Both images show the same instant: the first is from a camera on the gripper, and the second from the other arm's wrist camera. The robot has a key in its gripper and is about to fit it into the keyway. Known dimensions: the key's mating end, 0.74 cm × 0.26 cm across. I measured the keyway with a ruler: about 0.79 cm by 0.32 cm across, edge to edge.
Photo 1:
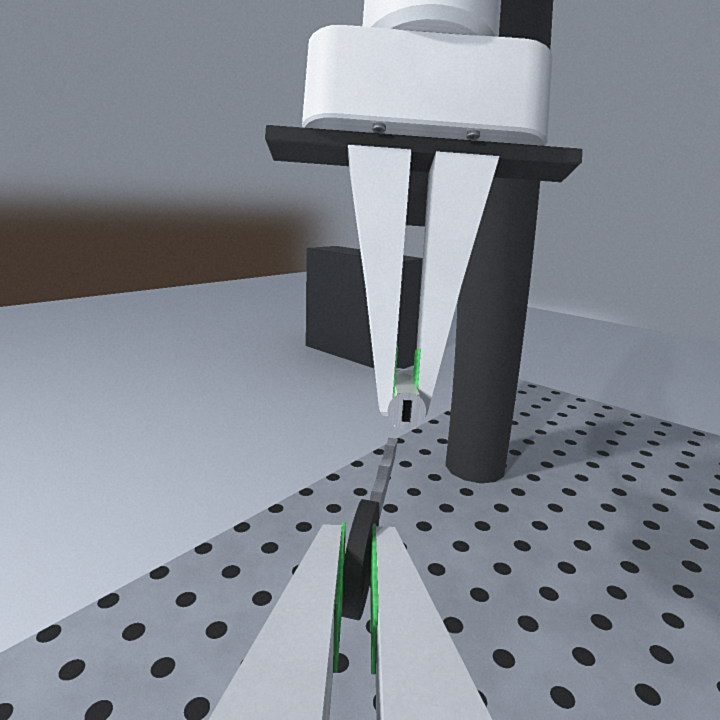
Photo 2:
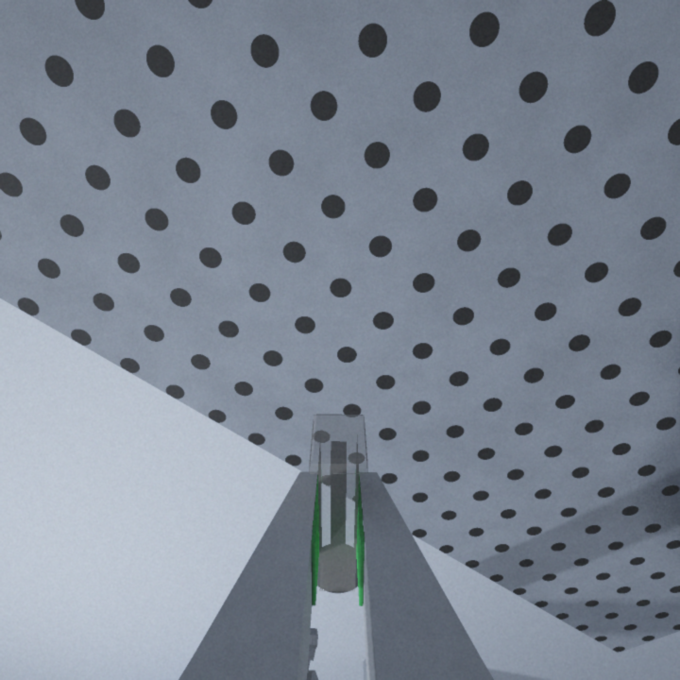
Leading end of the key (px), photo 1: [392, 441]
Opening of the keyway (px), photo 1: [406, 411]
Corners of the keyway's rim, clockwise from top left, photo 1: [403, 399], [412, 400], [410, 422], [401, 421]
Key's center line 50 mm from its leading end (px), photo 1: [354, 581]
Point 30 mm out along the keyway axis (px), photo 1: [415, 440]
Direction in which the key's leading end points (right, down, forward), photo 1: [0.21, -0.42, 0.88]
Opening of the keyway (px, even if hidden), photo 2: [337, 566]
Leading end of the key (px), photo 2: [312, 640]
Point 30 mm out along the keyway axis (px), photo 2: [337, 647]
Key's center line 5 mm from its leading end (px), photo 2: [310, 646]
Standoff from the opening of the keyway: 29 mm
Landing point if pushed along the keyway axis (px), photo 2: [310, 561]
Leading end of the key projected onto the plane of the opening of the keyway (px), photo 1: [388, 413]
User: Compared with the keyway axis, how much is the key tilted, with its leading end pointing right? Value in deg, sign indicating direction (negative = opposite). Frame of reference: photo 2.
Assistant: 10
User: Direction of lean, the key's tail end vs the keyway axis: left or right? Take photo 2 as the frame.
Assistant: Left
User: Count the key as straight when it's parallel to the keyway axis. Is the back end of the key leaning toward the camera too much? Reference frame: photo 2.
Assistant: No
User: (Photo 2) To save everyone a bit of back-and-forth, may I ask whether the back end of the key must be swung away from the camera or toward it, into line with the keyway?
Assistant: Toward
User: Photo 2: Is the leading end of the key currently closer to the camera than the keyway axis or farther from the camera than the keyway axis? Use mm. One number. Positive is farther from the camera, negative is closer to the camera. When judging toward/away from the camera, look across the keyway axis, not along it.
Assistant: 2
